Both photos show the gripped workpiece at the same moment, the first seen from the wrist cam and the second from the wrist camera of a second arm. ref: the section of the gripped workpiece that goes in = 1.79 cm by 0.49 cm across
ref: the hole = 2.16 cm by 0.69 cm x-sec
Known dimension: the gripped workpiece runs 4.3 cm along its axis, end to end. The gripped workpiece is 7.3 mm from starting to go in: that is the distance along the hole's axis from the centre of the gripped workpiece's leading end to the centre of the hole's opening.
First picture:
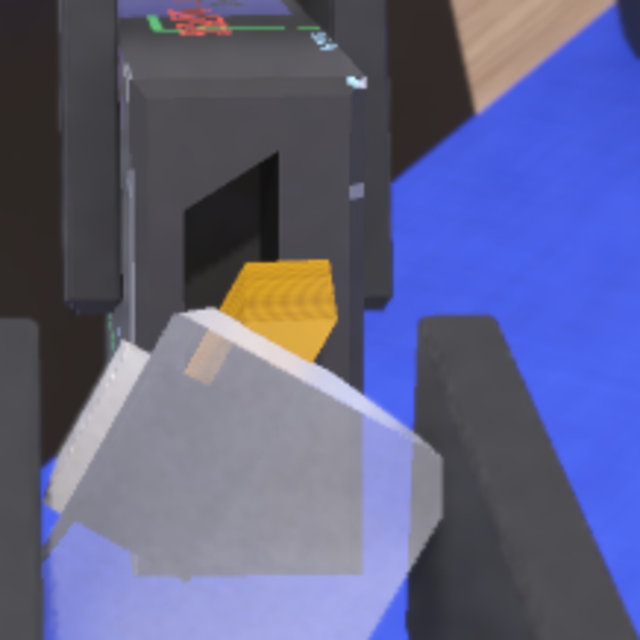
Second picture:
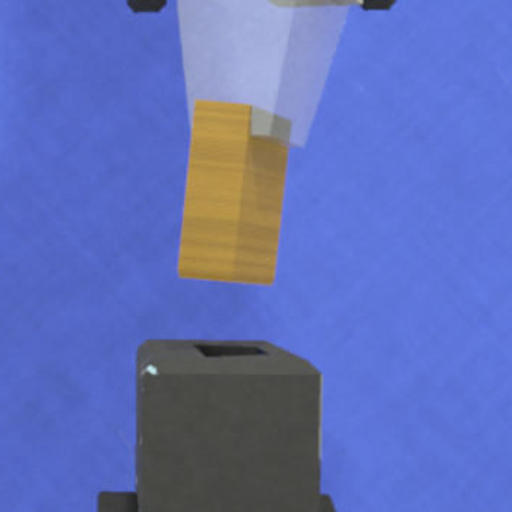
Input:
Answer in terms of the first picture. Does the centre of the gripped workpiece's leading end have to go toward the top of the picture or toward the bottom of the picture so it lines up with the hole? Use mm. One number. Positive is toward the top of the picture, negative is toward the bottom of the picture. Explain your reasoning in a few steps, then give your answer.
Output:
Tip at (236, 348), hole at (231, 296)
Gap along the axis ≈ 7.3 mm
Pushed straight in, it lands at (227, 323)
Its miss has a component of 27.3 px toward the bottom of the picture
Scale that way ≈ 13.31 px/mm
Offset = 27.3 / 13.31 = 2.1 mm
Answer: 2.1
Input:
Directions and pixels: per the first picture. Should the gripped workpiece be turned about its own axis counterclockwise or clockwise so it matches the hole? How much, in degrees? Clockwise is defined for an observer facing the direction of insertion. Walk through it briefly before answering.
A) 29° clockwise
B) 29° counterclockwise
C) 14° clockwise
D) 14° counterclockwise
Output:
Across its tip, its midline runs from (207, 332) to (264, 364)
Matched to the hole, that would run from (203, 348) to (269, 348)
So it's rolled about 29° clockwise
Answer: B
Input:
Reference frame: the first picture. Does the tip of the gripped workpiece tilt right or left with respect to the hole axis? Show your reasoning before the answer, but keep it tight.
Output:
Tip at (236, 348)
30 mm back along its center line: (232, 475)
If it were straight, that would be at (279, 477)
The difference has a component of 46.0 px left
At about 17.04 px/mm, that's 46.0 / 17.04 = 2.7 mm
Its rear end leans asin(2.7 / 30) = 5° that way, so its tip points right
Answer: right
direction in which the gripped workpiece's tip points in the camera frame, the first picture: [0.13, -0.14, 0.98]
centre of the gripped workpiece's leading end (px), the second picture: (232, 282)
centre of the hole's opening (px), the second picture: (230, 350)
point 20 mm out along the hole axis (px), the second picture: (233, 163)
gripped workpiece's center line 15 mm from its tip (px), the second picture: (247, 143)
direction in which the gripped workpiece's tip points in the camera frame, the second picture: [-0.09, 0.99, 0.11]
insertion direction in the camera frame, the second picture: [0.00, 1.00, 0.10]
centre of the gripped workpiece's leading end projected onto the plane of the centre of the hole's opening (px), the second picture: (231, 349)
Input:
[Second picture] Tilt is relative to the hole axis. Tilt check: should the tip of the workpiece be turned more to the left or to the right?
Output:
right
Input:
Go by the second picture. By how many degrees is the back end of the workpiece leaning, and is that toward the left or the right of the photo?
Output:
5°, toward the right.
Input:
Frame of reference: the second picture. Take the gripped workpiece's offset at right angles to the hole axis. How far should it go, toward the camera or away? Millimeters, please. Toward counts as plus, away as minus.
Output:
+2.1 mm
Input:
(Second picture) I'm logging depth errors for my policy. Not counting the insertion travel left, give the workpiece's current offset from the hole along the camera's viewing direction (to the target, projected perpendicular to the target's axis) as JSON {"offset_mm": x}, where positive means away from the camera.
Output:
{"offset_mm": 2.1}
